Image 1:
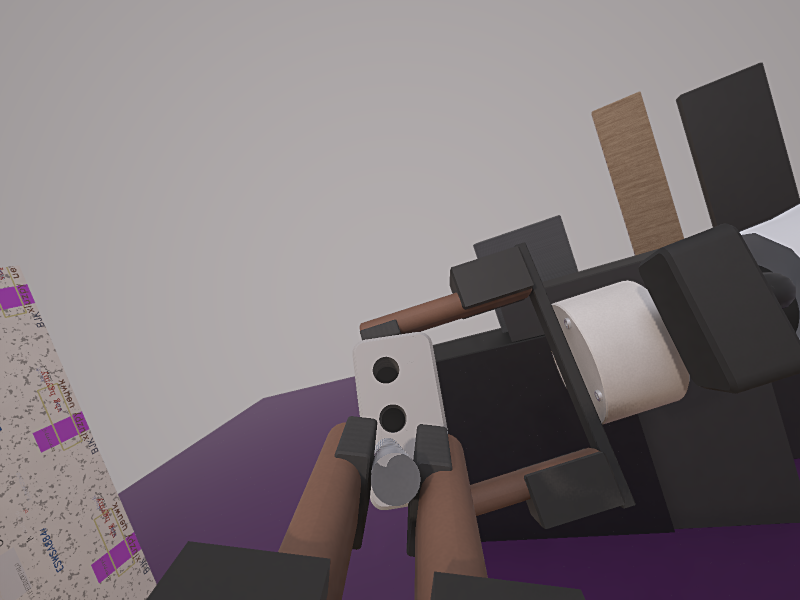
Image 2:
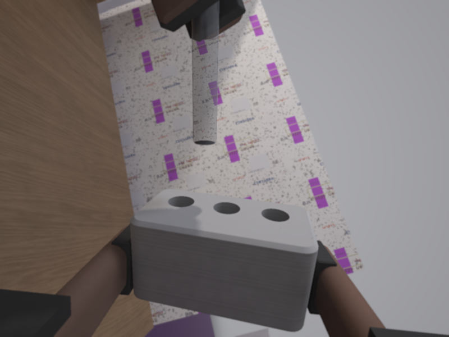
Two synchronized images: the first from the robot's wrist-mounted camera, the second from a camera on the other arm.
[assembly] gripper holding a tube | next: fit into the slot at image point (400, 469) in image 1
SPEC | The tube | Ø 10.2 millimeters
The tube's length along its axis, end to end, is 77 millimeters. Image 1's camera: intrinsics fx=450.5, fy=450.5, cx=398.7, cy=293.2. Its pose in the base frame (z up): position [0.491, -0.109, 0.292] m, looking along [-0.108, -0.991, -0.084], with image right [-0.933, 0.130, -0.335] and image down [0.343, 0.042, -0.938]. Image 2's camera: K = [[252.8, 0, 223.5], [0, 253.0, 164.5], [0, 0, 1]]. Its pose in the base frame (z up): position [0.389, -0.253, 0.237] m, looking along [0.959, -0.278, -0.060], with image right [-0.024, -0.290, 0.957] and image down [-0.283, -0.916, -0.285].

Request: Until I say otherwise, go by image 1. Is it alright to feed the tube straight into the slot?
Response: No. Tilt the tube's rear end 2.4° to the left, pivoting on its tip. Move the tube 5 mm to the right and 8 mm toward the bottom of the picture. Then guide it straight in.
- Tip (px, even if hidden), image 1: (387, 452)
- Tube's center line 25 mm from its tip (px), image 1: (389, 457)
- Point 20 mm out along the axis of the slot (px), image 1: (400, 474)
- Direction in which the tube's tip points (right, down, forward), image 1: [-0.05, 0.27, 0.96]
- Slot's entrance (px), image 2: (181, 201)
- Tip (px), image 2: (204, 142)
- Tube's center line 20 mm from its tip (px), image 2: (205, 94)
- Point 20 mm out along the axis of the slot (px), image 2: (181, 159)
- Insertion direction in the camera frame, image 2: [-0.06, 0.96, 0.28]
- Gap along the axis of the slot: 27 mm
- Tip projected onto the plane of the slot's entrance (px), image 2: (202, 200)
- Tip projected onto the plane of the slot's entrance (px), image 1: (388, 448)

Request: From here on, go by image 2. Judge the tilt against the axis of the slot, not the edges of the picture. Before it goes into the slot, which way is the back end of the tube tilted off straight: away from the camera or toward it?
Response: The back end is tilted 1.6° toward the camera.

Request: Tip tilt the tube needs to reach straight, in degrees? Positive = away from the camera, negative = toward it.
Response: -1.6°
